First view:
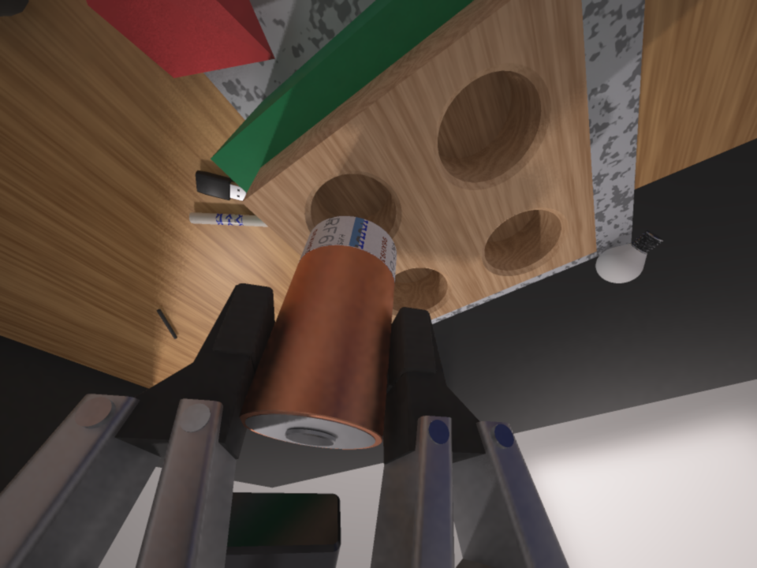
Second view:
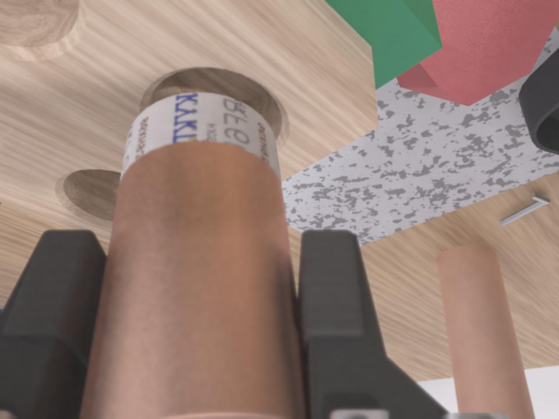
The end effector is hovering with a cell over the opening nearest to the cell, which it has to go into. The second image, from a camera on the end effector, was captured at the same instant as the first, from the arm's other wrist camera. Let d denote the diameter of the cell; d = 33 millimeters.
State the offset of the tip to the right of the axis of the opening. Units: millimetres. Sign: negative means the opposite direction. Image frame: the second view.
-2
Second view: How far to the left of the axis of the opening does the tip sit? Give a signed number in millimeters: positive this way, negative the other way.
+2
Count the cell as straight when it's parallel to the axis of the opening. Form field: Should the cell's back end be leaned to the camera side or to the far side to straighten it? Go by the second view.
The back end should be leaned 8.9° to the far side.
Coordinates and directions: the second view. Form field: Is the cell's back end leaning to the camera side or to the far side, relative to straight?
The back end leans 8.9° to the camera side.
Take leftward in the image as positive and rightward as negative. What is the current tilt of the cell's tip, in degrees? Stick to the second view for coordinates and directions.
6.3°
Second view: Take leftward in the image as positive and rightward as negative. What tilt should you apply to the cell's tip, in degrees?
-6.3°
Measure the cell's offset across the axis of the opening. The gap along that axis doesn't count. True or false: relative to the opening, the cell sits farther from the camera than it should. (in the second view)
False
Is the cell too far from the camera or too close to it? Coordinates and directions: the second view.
Too close to the camera, by 6 mm.
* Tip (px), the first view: (352, 252)
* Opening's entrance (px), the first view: (354, 218)
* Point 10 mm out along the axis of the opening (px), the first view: (354, 233)
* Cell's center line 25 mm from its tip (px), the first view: (339, 307)
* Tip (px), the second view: (203, 152)
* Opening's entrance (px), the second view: (215, 125)
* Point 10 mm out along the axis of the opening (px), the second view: (210, 156)
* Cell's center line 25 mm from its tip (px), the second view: (202, 242)
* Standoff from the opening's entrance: 14 mm
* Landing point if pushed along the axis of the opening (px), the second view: (211, 108)
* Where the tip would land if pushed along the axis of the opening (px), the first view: (352, 231)
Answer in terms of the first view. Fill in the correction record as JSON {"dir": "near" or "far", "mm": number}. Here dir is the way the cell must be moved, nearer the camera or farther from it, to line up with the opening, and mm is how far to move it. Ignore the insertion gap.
{"dir": "near", "mm": 6}
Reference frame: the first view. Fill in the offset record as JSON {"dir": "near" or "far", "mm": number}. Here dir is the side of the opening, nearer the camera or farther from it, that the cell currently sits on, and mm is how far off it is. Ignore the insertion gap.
{"dir": "far", "mm": 6}
